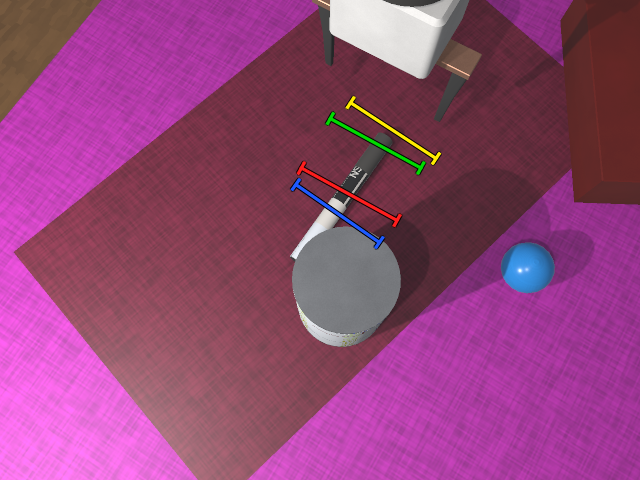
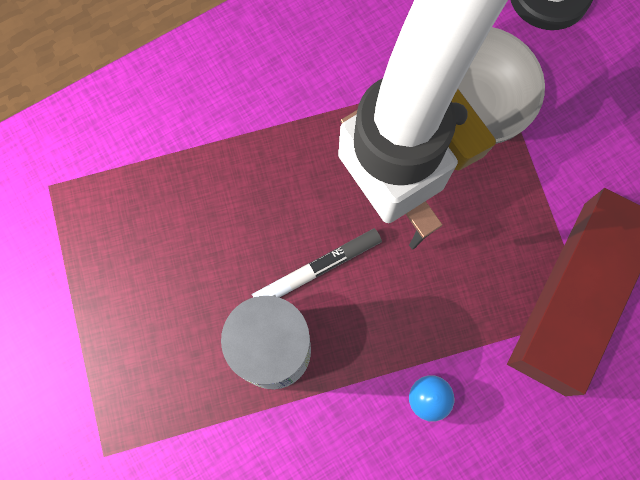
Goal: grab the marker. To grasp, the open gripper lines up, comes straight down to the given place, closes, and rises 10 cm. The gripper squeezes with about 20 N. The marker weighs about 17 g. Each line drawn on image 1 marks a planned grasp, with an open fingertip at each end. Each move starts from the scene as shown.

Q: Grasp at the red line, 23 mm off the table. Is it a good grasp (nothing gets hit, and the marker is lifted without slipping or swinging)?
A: No

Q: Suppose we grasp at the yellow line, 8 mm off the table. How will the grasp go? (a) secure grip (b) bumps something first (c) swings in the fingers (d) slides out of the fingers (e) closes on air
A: e
